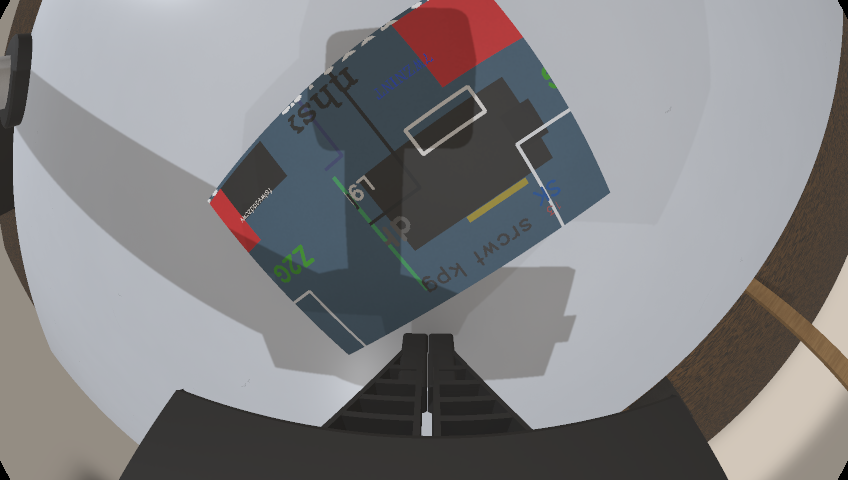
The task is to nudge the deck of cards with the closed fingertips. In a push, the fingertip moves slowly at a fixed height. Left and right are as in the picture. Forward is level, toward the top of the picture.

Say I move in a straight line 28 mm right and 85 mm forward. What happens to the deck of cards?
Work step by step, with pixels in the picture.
The push goes from (428, 348) to (526, 112).
In the picture, it goes mostly up.
The center of mass is at (398, 181).
The push's line passes right of the center of mass.
Pushing up, right of the center of mass, turns it counterclockwise.
Answer: It slides, and turns counterclockwise by about 25° (seen from above).
